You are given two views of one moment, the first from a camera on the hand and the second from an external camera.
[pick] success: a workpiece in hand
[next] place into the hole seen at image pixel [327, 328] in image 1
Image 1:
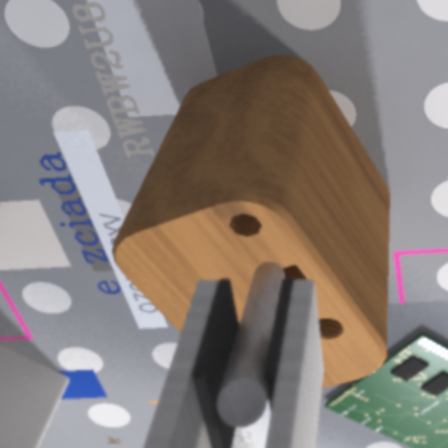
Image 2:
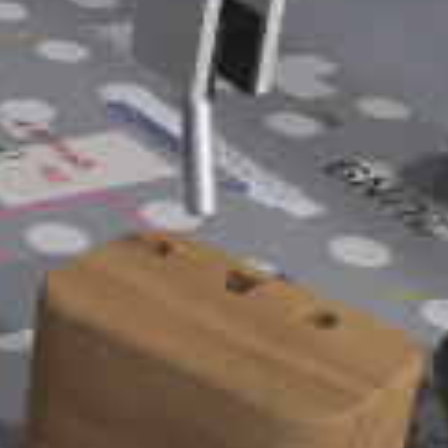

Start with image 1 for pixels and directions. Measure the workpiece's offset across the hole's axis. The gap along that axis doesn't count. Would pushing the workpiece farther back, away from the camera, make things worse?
No

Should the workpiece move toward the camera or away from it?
away

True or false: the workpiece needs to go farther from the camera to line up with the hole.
True

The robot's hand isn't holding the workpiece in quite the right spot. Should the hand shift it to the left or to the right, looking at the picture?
It should shift it to the right.

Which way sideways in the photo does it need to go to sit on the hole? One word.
right

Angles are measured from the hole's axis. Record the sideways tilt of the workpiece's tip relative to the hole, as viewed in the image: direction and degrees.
Left, 2.0°

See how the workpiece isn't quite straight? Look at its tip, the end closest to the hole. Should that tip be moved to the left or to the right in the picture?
Right

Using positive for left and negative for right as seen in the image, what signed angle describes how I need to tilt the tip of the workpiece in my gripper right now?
-2.0°

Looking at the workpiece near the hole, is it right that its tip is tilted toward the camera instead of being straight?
No
